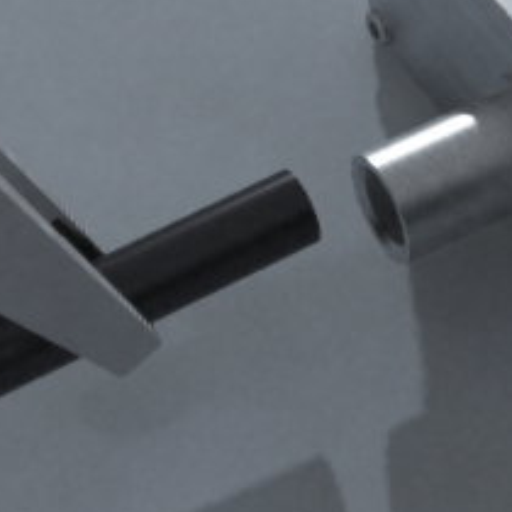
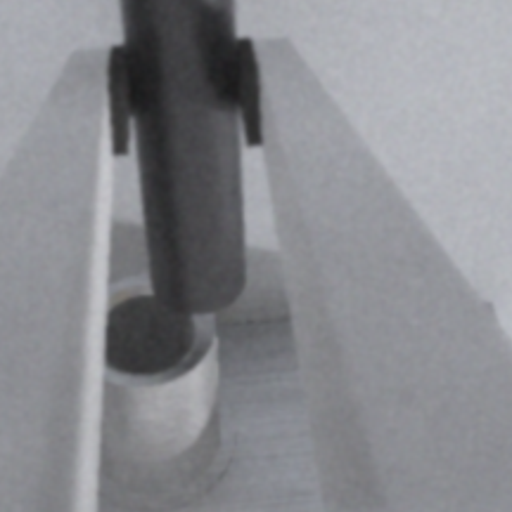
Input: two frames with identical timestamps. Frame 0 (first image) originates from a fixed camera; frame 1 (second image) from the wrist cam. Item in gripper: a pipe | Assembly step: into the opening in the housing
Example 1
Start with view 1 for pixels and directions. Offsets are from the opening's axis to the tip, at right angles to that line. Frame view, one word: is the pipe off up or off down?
up
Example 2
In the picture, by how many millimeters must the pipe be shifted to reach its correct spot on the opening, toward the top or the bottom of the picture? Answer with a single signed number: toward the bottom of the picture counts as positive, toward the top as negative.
+5 mm
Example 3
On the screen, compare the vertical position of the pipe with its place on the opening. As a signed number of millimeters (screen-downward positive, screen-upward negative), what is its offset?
-5 mm
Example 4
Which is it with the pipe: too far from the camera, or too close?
Too far from the camera, 5 mm.
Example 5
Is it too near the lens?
No
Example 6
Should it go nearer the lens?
Yes
